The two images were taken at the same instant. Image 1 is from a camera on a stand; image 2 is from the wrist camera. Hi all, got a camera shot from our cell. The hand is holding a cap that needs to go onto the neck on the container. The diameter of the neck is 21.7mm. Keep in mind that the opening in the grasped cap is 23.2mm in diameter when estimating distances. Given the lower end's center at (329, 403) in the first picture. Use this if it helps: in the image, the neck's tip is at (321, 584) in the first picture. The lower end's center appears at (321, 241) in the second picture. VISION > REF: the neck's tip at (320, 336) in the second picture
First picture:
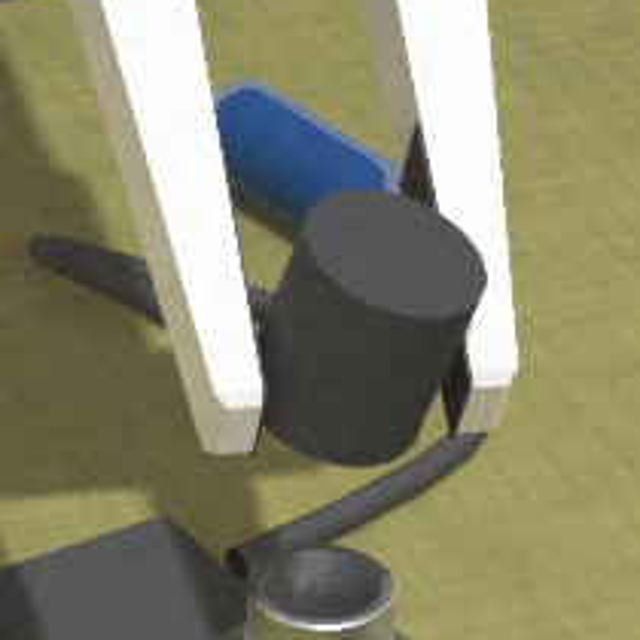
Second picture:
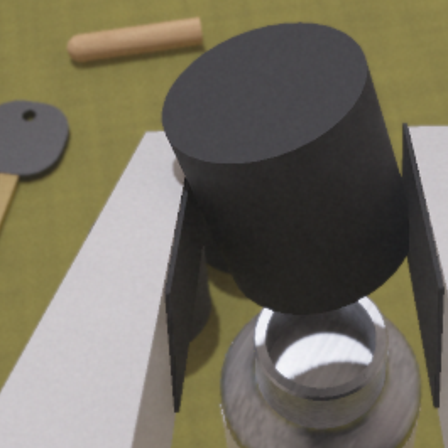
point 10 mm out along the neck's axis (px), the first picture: (324, 526)
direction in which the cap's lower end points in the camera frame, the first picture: [-0.28, 0.64, 0.71]
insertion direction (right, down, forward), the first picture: [0.00, 0.78, 0.62]
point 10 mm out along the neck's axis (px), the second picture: (320, 306)
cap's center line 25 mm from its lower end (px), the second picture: (269, 107)
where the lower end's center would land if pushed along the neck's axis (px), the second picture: (320, 341)
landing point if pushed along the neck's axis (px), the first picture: (321, 580)
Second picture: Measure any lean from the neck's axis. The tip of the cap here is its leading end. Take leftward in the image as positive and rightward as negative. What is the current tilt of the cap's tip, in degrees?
-15°
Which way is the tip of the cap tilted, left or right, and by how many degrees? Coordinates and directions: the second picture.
Right, 15 degrees
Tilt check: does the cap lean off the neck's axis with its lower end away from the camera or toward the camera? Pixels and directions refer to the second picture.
toward
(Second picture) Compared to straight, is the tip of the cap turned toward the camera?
Yes
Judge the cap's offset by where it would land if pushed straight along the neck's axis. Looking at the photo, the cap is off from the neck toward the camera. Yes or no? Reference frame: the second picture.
Yes
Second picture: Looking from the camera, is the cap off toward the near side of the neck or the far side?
Near side
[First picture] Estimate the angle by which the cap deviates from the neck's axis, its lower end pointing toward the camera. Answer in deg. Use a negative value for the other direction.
-8
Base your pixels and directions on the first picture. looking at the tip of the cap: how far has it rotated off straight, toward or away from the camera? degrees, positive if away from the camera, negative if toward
+8°
